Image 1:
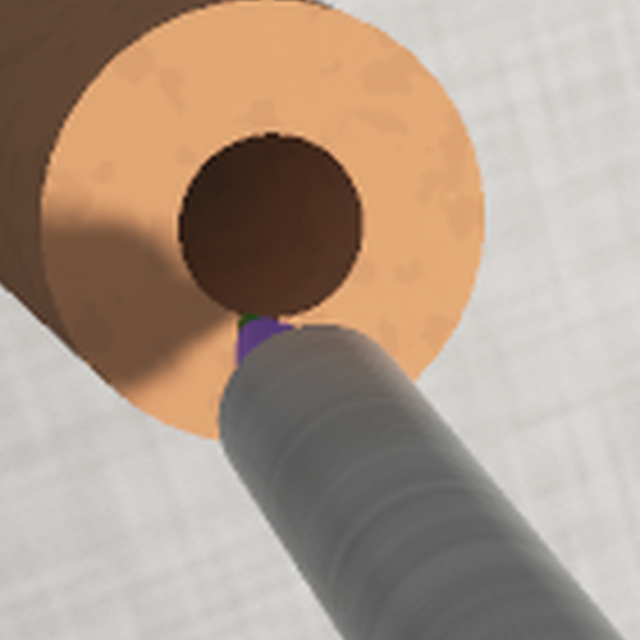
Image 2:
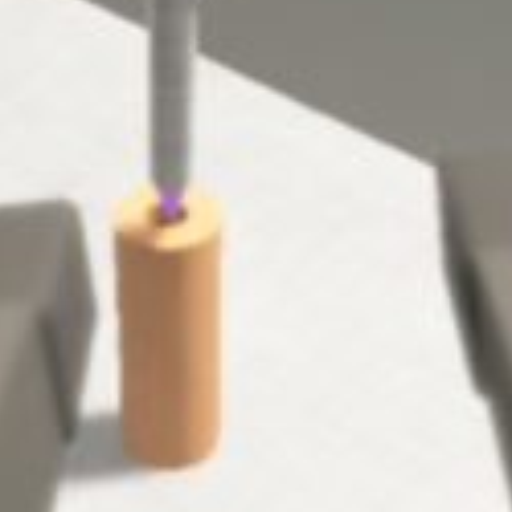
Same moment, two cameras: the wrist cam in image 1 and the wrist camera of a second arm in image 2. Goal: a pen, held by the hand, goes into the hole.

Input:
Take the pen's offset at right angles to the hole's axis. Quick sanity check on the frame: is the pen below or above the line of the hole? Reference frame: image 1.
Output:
Below
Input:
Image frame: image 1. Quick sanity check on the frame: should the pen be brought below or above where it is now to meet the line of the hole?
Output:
Above
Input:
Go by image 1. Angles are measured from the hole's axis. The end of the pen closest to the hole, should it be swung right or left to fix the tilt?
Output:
It should be swung left.
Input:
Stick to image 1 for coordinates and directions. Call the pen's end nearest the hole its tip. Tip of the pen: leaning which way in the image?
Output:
Right
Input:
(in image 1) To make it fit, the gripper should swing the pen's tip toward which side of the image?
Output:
Left
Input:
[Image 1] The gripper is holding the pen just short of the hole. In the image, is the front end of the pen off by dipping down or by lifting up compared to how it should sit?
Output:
up
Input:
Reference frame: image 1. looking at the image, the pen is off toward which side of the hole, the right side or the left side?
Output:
the left side
